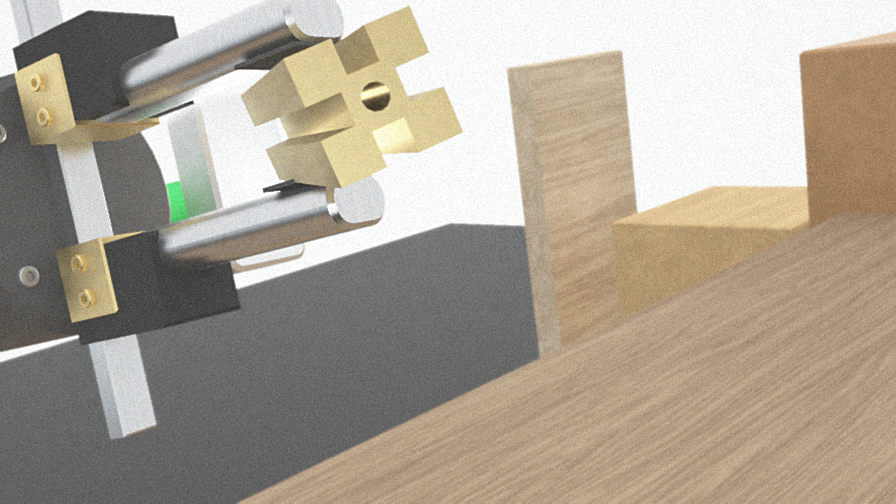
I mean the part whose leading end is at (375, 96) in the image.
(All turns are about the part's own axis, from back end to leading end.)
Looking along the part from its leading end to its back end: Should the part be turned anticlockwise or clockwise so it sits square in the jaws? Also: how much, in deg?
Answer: 13° clockwise
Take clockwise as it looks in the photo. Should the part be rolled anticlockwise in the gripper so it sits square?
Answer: No
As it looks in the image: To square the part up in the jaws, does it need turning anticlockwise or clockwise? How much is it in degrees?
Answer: 13° clockwise
